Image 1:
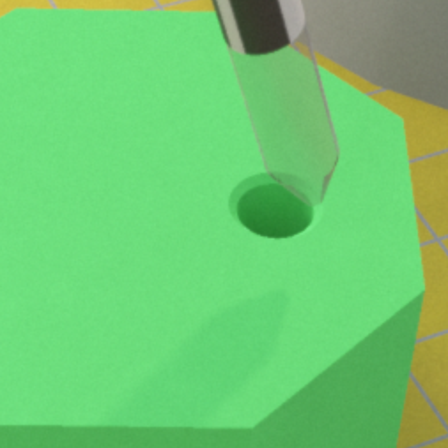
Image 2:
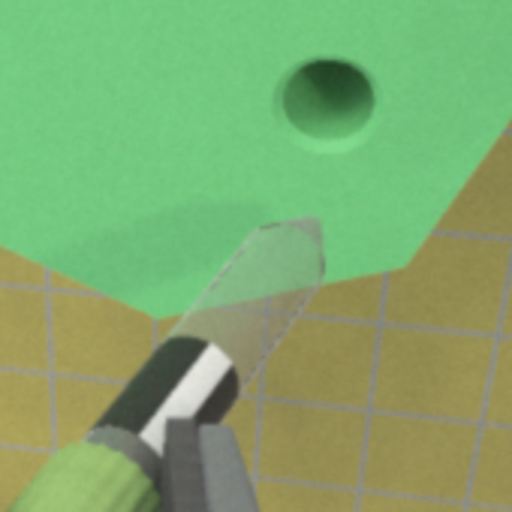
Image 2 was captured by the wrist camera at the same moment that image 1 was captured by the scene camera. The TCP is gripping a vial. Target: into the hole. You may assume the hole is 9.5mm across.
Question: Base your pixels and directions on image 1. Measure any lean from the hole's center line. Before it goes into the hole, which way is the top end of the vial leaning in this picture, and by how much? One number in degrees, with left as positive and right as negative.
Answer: 14.5°
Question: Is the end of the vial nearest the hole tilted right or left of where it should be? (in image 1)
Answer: right
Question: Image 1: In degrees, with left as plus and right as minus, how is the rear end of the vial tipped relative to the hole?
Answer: +14.5°
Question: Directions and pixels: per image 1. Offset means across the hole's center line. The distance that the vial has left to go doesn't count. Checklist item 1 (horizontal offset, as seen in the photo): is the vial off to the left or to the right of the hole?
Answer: Right
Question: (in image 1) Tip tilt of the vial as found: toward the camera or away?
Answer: As found, the tip is tilted 6.9° away from the camera.
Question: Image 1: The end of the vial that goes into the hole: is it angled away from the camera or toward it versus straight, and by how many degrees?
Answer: Away from the camera, 6.9°
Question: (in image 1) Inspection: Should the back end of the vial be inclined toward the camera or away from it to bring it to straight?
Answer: The back end should be inclined 6.9° away from the camera.
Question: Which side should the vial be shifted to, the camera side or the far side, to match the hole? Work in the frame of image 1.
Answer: The far side, 7.6 mm.
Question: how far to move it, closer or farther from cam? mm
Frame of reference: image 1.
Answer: farther, 7.6 mm
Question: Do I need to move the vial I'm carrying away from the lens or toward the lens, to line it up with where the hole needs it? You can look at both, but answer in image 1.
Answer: I need to move it away from the lens.
